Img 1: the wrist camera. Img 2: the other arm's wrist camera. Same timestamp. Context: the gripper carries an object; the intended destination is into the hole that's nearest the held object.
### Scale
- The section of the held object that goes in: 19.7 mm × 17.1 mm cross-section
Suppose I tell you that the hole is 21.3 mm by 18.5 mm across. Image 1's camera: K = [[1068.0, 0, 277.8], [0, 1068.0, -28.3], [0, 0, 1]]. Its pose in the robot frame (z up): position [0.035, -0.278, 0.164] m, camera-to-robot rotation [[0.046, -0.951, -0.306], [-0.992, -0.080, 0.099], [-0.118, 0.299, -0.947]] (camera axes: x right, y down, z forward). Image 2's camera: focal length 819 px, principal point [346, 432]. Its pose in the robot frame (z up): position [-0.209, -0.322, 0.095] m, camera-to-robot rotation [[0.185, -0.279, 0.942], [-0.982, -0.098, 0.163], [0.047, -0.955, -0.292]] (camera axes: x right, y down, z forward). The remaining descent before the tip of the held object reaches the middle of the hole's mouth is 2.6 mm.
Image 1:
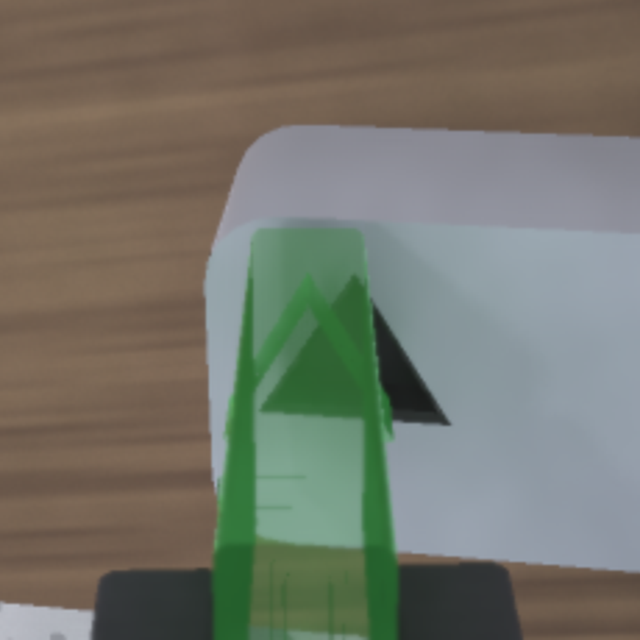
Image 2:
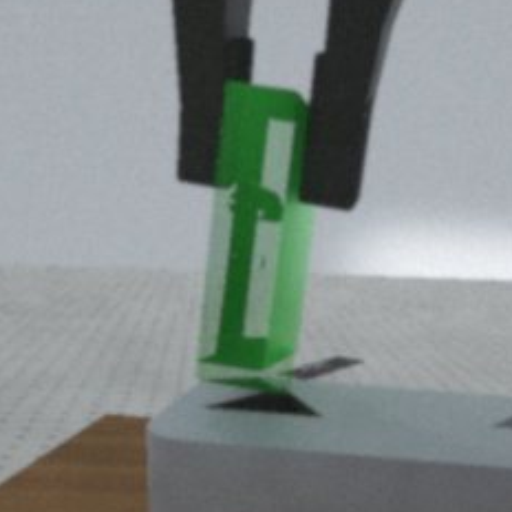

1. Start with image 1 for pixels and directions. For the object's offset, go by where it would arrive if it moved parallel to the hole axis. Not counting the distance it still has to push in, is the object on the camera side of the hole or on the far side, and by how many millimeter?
On the camera side, 3.7 mm.
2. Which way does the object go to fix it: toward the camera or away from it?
Away from the camera, 3.7 mm.
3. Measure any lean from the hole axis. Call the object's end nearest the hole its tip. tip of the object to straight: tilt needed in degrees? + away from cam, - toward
-6°
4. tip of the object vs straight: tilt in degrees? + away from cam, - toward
+6°
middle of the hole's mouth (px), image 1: [354, 371]
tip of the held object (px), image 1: [308, 353]
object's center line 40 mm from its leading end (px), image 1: [307, 613]
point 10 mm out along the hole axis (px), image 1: [349, 427]
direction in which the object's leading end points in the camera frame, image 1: [0.03, -0.21, 0.98]
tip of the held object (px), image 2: [248, 383]
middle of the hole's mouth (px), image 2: [269, 403]
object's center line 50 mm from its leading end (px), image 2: [279, 132]
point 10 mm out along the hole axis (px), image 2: [270, 354]
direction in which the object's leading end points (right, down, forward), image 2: [-0.14, 0.97, 0.21]
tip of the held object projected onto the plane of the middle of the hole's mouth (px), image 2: [248, 396]
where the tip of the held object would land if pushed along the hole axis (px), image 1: [310, 340]
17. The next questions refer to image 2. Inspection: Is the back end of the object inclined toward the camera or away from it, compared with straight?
The back end is inclined 4° away from the camera.
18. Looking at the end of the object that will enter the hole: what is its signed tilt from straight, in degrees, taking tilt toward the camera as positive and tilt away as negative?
4°
